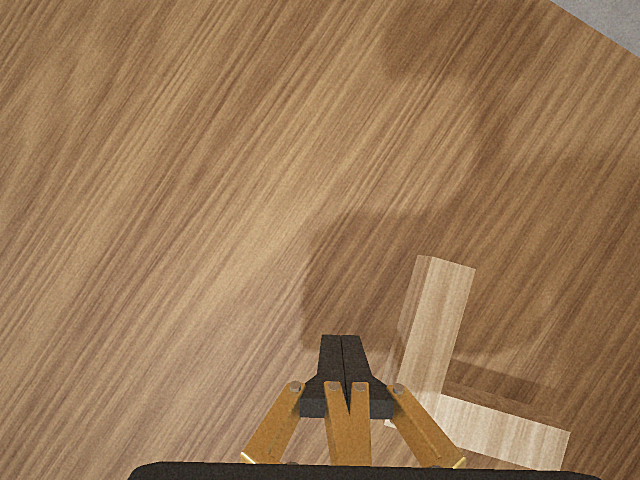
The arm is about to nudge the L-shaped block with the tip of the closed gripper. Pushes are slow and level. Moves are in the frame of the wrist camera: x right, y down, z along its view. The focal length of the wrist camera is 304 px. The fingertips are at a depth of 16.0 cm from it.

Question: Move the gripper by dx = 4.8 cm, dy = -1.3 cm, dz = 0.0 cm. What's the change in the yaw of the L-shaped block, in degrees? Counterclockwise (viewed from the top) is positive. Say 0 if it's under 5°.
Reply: -24

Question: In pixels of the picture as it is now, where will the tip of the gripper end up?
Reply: (432, 318)

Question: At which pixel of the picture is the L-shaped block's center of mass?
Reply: (450, 375)

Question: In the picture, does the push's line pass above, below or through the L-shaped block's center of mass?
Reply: Above it

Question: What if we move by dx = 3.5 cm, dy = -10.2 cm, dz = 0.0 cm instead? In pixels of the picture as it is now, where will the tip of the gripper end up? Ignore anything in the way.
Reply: (405, 148)

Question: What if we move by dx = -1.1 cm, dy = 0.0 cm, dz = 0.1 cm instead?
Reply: (318, 341)

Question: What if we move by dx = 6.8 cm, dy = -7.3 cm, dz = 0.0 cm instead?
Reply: (470, 202)

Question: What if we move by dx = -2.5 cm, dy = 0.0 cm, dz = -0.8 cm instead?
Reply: (292, 348)
